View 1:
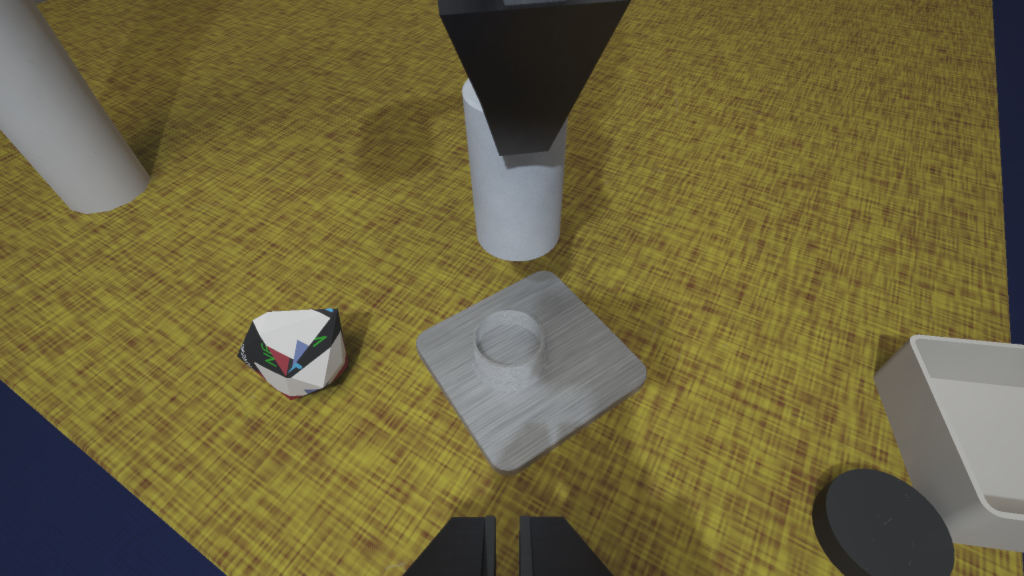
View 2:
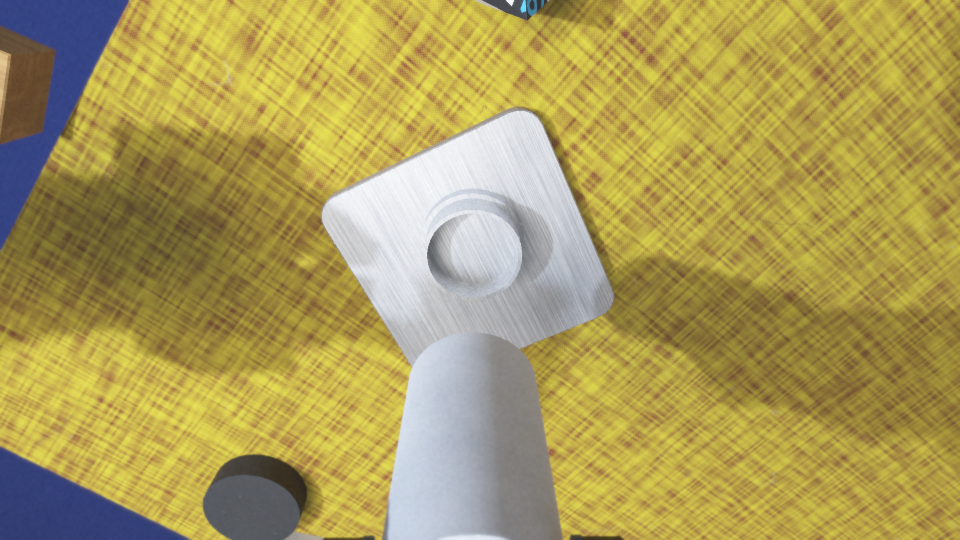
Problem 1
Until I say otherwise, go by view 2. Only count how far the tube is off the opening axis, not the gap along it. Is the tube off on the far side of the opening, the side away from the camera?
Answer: Yes
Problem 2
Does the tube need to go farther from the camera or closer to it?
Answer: Closer to the camera, by 6 mm.
